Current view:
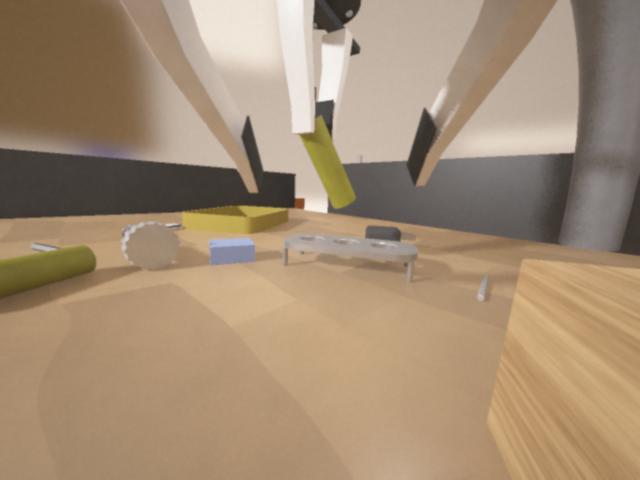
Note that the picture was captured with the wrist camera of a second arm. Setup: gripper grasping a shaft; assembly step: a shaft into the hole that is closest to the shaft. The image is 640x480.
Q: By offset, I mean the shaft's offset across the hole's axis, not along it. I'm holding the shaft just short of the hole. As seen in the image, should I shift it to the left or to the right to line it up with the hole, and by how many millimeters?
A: To the right, 4.0 mm
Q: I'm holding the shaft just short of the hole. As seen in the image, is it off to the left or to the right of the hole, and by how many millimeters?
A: To the left, 4.0 mm
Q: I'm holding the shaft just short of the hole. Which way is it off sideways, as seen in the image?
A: Left.
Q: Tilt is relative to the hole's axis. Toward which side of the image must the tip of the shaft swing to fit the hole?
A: Left
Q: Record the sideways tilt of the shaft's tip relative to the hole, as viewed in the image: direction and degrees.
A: Right, 26°
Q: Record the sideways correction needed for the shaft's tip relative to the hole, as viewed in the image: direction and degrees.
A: Left, 26°
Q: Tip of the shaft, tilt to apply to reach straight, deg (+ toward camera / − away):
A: 20°
